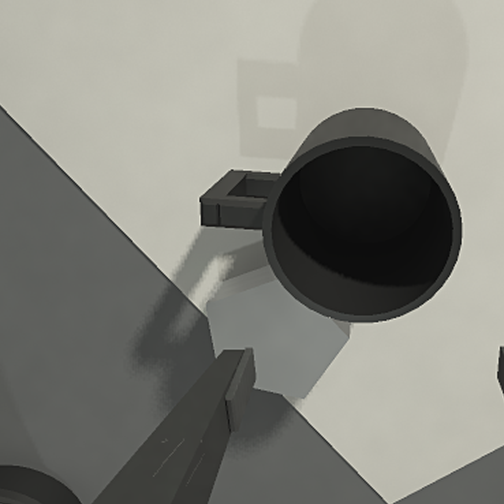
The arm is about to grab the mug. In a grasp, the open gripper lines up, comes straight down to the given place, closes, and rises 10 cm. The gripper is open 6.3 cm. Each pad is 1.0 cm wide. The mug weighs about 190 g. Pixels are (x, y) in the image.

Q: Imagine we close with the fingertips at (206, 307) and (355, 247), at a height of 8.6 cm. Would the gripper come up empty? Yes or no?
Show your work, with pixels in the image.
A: Way in: clear.
Between the pads: nothing. They close 0.6 cm short of it.
Answer: Yes
